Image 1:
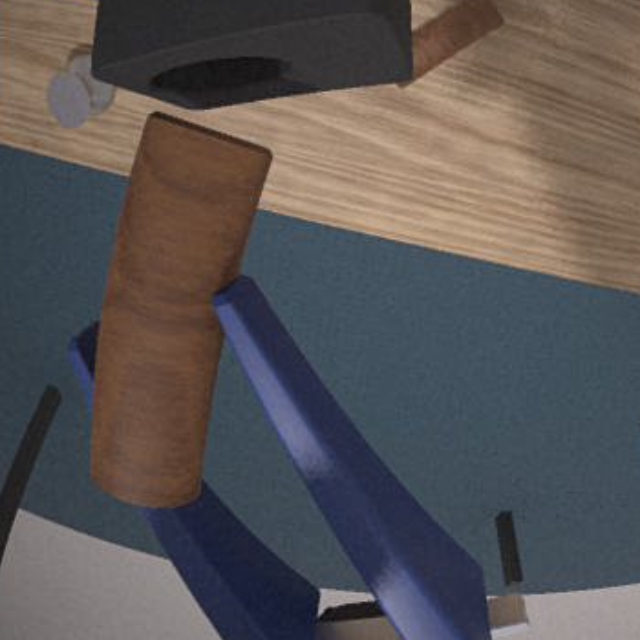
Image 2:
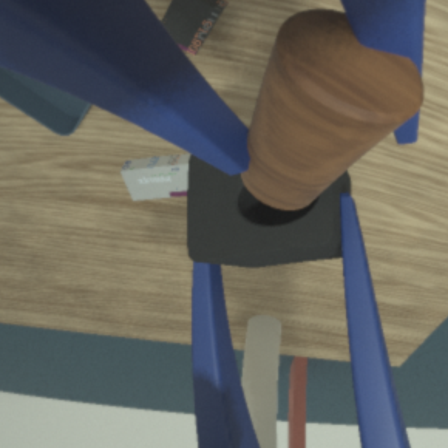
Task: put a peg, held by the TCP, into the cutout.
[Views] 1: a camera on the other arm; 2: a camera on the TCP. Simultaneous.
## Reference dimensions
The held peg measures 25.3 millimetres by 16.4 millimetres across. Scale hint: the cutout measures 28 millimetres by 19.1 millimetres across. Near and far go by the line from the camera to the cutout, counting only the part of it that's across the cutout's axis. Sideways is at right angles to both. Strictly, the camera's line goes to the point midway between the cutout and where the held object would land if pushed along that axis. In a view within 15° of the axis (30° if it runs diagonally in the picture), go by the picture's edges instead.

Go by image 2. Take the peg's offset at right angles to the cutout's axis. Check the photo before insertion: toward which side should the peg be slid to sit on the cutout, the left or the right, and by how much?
The left, 2.6 mm
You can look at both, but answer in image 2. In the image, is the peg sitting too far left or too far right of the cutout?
Right
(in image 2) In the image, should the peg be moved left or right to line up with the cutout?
Left
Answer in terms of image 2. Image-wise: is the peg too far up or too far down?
Too far up
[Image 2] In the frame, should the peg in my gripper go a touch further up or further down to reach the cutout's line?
down
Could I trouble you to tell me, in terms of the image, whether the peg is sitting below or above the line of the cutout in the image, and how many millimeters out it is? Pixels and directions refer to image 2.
Above, 2.6 mm
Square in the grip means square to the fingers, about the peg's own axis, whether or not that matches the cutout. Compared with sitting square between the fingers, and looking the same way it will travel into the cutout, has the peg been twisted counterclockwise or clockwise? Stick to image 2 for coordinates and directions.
clockwise
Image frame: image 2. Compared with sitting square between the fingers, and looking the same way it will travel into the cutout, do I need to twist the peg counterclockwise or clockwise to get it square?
counterclockwise
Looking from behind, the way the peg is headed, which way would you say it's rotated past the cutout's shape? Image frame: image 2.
Clockwise.
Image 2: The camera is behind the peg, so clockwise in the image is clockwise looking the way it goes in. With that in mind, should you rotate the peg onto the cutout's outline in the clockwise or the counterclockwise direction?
Rotate it in the counterclockwise direction.
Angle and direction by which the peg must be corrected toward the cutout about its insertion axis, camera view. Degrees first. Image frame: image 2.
30° counterclockwise
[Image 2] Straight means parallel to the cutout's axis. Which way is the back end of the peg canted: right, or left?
It's canted right.
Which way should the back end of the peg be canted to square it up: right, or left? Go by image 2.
It should be canted left.
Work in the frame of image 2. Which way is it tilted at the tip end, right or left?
left
